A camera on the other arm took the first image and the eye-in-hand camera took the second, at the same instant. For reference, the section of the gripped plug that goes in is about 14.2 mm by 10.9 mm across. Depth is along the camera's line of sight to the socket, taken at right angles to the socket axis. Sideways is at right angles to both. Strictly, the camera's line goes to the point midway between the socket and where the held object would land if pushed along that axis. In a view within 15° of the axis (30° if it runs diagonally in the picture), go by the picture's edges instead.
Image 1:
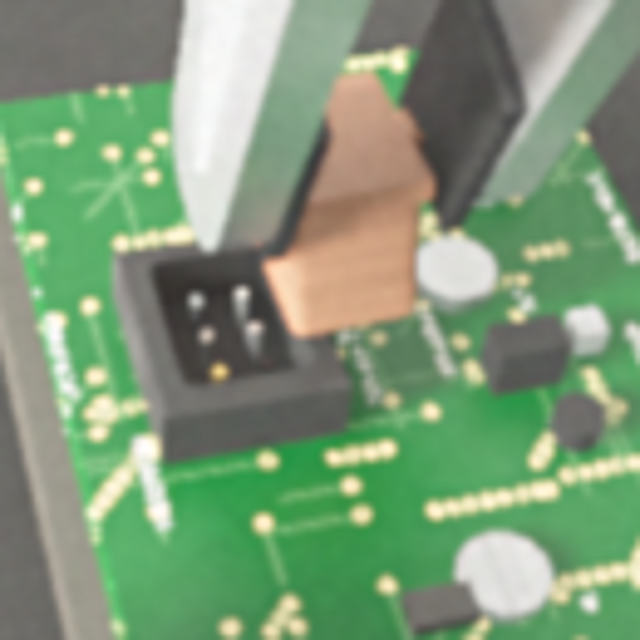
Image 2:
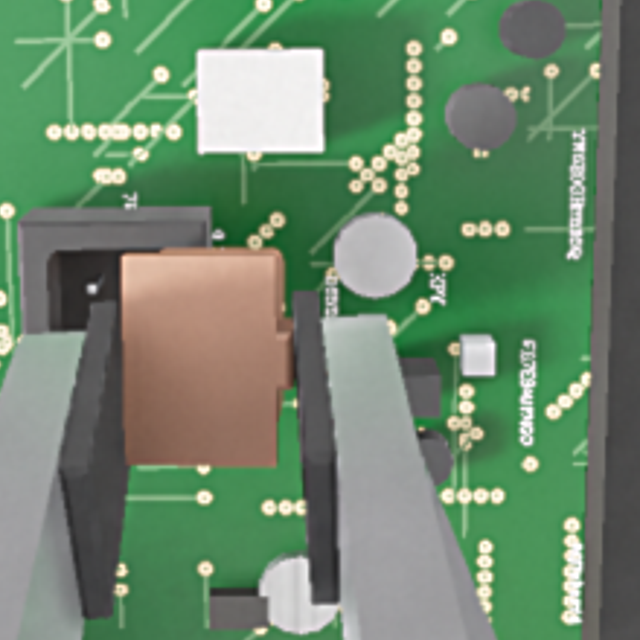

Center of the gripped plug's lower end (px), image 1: (334, 274)
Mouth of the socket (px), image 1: (229, 313)
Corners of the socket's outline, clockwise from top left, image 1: (145, 263), (271, 243), (317, 366), (184, 388)
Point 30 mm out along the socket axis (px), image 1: (242, 30)
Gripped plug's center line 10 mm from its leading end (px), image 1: (334, 181)
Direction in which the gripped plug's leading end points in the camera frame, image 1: [0.02, 0.67, 0.74]
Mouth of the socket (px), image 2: (114, 331)
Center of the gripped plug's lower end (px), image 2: (220, 329)
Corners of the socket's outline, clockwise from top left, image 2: (45, 249), (178, 248), (181, 411), (52, 412)
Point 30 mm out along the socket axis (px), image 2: (45, 465)
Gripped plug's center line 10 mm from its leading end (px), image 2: (206, 350)
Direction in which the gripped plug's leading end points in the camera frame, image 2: [0.05, -0.03, 1.00]
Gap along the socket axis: 2 mm
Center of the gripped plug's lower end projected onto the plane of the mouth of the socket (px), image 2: (222, 323)
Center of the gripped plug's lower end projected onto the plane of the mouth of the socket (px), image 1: (332, 291)

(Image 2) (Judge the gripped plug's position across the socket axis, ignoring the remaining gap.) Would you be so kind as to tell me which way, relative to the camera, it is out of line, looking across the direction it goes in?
Toward the camera

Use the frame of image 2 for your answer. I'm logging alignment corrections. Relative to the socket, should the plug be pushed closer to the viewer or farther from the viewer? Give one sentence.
It should be pushed farther from the viewer.

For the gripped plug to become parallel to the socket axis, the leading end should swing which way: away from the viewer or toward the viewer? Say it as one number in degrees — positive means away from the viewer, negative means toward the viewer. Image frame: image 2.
-6

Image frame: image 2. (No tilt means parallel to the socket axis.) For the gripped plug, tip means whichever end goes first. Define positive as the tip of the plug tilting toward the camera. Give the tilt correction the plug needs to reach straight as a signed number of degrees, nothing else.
6

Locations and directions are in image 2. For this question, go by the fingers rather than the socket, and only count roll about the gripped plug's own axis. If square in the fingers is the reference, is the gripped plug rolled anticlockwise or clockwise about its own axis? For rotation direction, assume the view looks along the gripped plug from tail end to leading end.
Clockwise

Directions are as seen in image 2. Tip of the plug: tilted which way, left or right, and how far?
5° to the right

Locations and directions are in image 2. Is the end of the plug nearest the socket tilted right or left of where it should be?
right
